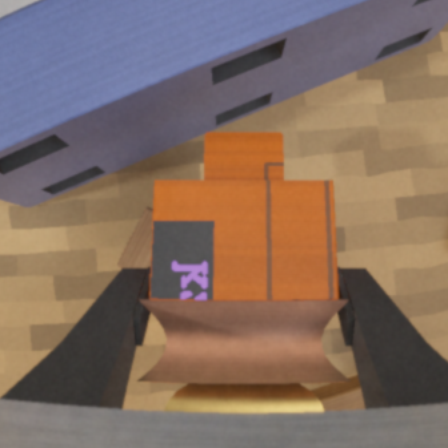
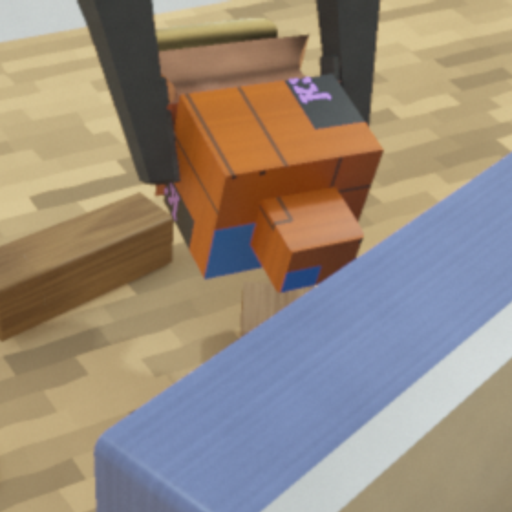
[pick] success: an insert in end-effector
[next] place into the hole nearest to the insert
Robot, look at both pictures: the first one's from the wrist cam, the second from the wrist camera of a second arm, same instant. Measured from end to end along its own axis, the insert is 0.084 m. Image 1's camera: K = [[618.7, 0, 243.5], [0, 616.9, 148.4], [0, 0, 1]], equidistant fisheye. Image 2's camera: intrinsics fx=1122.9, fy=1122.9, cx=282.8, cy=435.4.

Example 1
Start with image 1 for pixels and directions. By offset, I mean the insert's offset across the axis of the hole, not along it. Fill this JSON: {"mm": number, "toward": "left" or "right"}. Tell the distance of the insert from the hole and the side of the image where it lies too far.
{"mm": 10, "toward": "left"}

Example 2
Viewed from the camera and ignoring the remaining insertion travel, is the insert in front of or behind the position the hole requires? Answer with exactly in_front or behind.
behind

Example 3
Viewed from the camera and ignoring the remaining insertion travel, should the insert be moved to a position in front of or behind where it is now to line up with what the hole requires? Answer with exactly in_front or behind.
in_front

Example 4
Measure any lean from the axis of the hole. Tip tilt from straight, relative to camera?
15.9° away from the camera.

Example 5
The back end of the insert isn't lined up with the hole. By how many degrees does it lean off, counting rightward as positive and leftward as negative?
-21.4°

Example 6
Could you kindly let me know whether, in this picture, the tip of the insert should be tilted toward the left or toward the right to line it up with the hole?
The tip should be tilted toward the left.

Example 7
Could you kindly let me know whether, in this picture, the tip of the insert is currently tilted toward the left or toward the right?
The tip is tilted toward the right.
